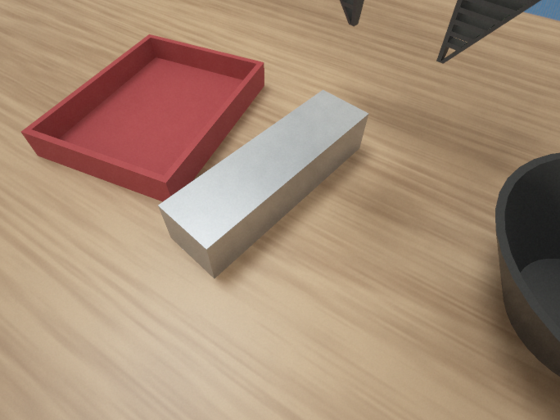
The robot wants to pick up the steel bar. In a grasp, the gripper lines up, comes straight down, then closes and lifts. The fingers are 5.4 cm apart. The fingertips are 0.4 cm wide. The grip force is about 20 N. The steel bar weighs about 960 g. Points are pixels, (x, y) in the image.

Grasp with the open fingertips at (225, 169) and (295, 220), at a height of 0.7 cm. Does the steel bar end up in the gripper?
Yes
